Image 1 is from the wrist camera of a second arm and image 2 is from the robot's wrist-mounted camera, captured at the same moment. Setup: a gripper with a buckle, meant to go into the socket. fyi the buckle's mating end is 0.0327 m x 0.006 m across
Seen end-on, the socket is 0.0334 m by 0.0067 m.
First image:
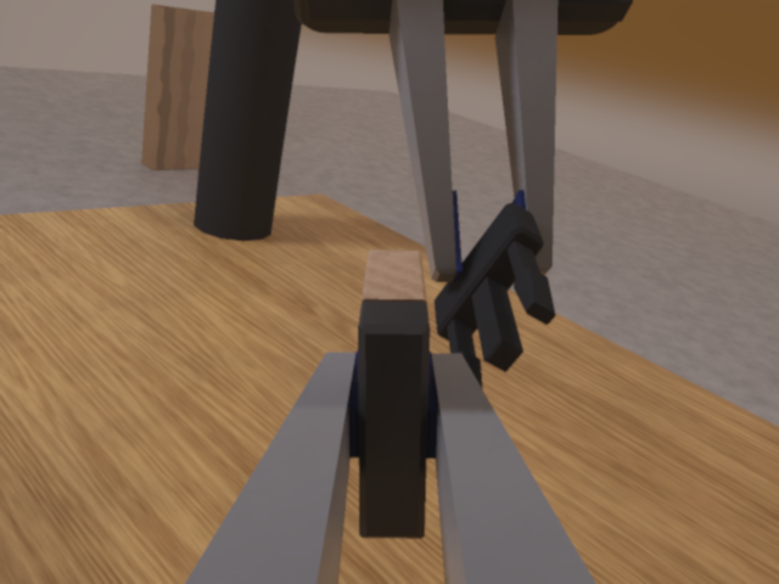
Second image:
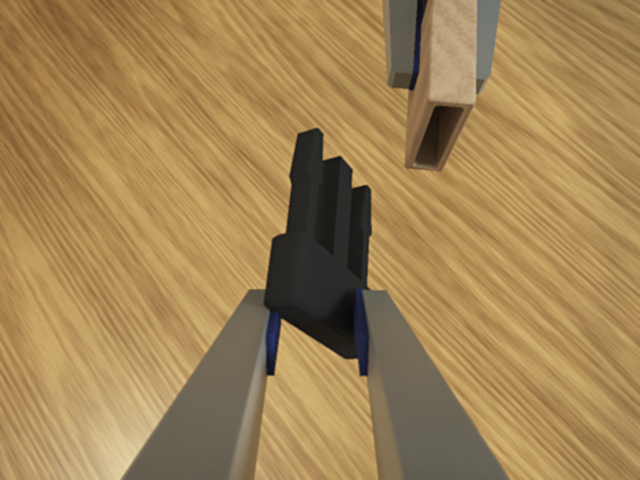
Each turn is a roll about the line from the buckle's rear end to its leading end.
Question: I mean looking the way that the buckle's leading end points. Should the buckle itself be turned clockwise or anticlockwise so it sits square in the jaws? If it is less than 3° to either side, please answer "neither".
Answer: Clockwise
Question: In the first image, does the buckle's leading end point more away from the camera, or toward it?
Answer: Toward
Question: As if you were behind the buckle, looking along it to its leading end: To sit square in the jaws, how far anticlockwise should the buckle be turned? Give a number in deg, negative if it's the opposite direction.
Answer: -30.4
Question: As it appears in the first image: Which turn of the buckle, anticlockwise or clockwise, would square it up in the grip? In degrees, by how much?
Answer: Anticlockwise, 30.4°
